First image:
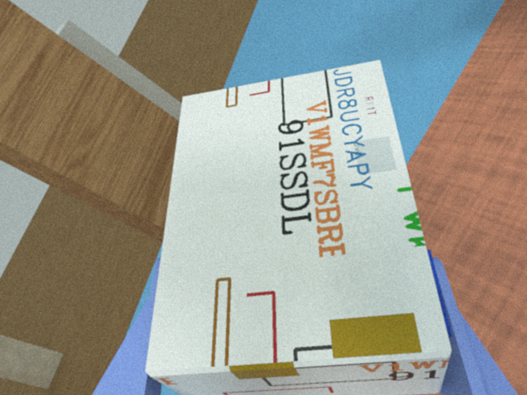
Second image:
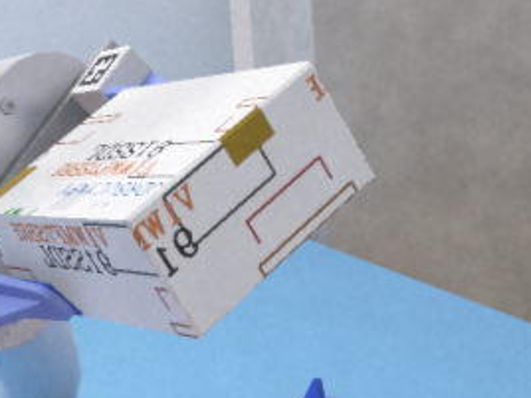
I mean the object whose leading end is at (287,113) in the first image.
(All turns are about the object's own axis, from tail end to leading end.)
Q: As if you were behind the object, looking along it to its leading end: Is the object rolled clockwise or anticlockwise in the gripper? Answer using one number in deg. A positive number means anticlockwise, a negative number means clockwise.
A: 14.0

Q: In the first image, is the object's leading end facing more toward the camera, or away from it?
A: Away

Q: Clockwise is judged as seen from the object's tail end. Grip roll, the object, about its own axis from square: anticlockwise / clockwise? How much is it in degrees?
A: 14.0° anticlockwise

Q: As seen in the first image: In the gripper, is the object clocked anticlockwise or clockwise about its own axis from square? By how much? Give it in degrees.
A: 14.0° anticlockwise
